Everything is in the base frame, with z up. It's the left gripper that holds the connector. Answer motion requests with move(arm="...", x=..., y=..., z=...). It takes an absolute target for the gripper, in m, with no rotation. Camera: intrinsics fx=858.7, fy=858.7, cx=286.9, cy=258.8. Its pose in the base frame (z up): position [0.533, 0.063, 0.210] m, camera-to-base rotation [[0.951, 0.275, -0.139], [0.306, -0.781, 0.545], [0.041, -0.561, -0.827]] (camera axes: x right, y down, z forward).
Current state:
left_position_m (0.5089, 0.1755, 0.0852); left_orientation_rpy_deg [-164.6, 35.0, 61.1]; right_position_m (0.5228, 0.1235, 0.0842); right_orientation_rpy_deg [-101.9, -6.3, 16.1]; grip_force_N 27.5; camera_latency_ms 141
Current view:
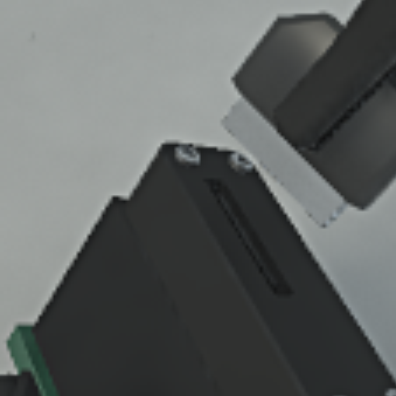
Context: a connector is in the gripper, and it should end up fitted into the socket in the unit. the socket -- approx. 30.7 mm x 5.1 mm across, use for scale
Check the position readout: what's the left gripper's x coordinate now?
0.5089

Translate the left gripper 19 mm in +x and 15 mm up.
move(arm="left", x=0.5279, y=0.1755, z=0.1002)
